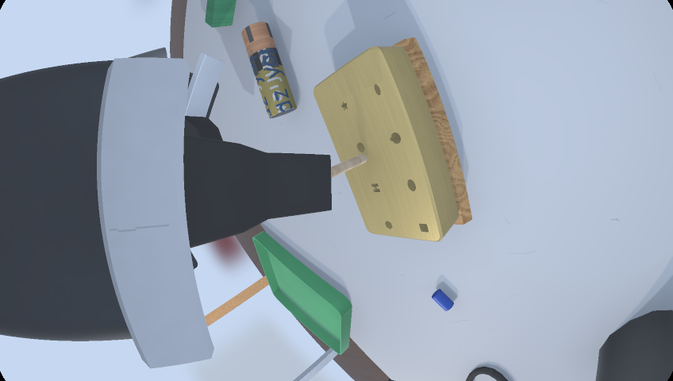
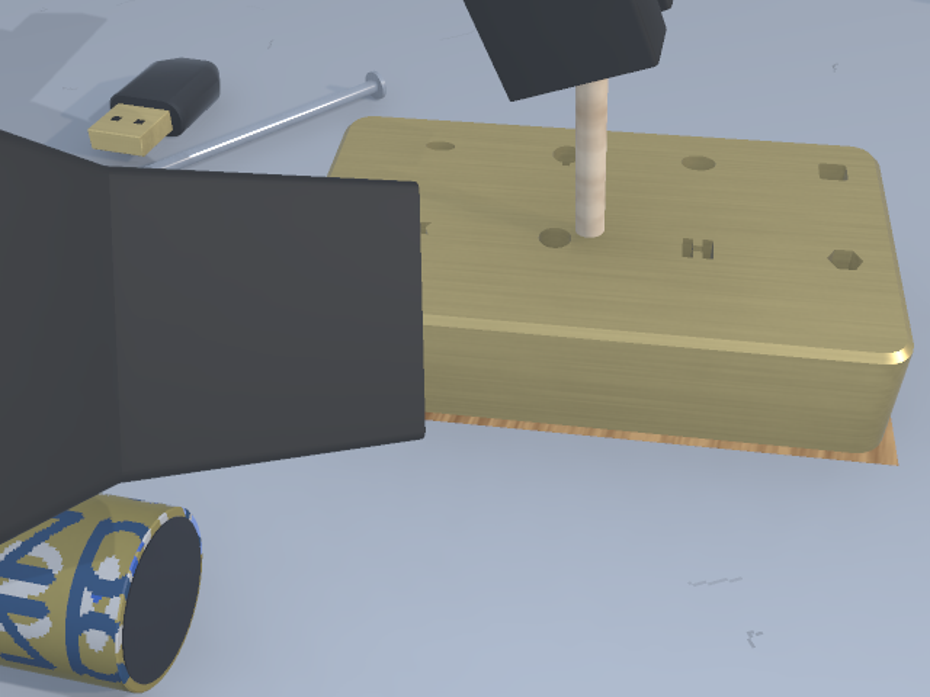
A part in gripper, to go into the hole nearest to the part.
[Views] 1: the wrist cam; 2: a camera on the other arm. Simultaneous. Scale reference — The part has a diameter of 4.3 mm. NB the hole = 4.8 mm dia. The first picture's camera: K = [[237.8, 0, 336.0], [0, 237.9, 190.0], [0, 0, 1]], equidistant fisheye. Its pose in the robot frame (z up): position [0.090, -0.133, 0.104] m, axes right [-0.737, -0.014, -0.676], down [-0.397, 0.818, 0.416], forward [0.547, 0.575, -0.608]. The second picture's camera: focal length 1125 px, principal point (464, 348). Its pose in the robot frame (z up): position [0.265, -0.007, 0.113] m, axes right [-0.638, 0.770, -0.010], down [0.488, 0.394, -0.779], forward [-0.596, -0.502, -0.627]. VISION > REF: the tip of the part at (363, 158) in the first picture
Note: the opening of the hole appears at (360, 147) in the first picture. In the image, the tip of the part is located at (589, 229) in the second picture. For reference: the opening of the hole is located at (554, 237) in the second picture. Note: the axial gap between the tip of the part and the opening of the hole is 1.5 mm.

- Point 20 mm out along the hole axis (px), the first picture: (328, 162)
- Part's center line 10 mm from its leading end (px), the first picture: (348, 164)
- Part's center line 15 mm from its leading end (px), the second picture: (590, 140)
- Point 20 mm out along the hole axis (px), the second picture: (559, 121)
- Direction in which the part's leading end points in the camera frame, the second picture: [0.06, 0.75, 0.66]
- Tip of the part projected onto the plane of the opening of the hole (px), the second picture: (589, 237)
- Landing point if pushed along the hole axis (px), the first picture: (365, 157)
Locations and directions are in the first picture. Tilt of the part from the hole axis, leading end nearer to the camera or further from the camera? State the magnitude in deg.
Further, 3°
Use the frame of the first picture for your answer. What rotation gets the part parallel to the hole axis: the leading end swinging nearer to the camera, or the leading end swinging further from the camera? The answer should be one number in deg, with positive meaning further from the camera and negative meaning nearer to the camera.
-3
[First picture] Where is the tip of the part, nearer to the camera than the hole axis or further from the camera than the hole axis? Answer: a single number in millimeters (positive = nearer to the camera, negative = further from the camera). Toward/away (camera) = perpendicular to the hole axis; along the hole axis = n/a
0.0
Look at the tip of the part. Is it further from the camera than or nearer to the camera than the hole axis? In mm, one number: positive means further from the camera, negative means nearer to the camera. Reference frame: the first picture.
0.0
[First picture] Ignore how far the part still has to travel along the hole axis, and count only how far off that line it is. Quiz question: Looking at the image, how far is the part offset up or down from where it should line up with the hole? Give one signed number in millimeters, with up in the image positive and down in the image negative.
-5.0 mm
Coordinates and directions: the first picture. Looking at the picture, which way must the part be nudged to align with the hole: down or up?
Up
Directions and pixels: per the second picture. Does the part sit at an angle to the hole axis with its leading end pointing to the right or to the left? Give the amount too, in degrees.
Right, 2°
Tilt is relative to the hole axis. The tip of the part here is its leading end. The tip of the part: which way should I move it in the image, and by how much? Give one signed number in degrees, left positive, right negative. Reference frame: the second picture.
2°
